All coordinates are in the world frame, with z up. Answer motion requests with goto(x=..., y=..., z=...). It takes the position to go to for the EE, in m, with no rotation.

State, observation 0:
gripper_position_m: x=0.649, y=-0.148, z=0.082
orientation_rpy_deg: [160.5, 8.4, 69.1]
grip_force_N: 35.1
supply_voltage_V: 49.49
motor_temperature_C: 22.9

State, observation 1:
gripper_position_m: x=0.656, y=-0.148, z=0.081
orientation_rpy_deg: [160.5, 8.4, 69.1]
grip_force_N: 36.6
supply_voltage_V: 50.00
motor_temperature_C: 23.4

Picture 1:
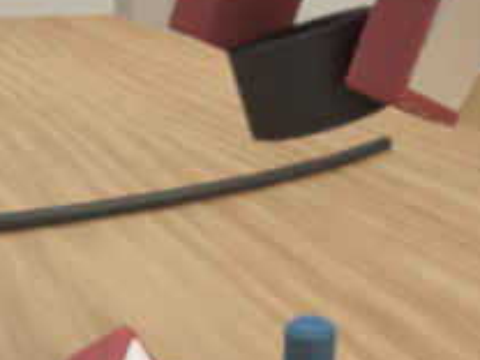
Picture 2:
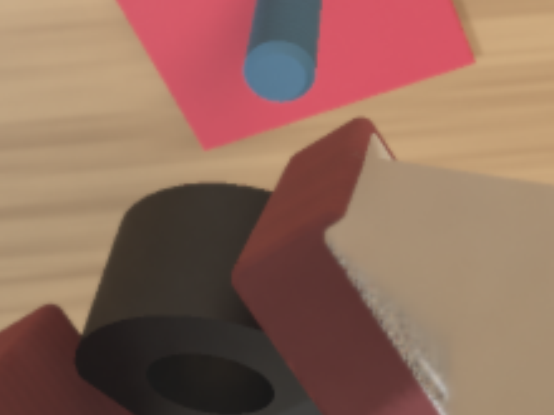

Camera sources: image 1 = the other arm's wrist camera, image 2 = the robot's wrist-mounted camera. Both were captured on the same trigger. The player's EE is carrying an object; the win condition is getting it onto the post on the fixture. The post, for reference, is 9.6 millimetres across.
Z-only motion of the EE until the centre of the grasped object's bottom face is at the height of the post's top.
goto(x=0.656, y=-0.148, z=0.044)
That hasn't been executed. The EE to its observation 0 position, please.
goto(x=0.649, y=-0.148, z=0.082)
